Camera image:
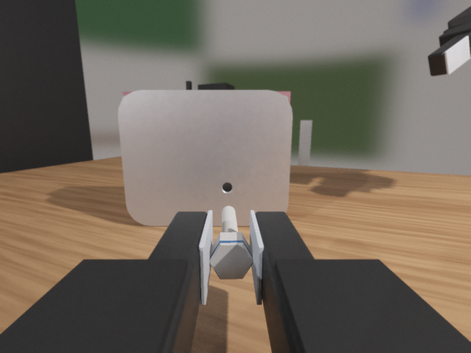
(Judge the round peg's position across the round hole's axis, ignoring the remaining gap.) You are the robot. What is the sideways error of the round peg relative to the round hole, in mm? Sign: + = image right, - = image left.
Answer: +1.4 mm

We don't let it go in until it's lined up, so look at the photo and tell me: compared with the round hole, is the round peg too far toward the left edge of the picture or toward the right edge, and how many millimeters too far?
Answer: Toward the right edge, 1.4 mm

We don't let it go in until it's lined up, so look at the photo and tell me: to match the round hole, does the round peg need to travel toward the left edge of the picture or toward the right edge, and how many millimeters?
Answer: Toward the left edge, 1.4 mm

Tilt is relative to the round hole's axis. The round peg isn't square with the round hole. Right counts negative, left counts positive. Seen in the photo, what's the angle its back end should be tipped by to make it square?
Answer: 2°

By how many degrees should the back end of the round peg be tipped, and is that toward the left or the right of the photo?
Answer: 2°, toward the left.
